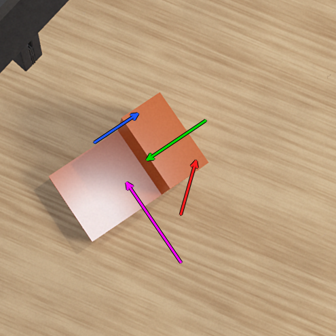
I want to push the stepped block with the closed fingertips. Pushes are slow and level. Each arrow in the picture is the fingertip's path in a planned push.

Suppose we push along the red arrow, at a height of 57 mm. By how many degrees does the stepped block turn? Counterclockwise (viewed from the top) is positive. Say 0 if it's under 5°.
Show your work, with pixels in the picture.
The push goes from (180, 214) to (195, 161).
In the picture, it goes mostly up.
The center of mass is at (140, 160). Projected to the push's height, it's at (144, 154).
The push's line passes right of the center of mass.
Pushing up, right of the center of mass, turns it counterclockwise.
Answer: 16
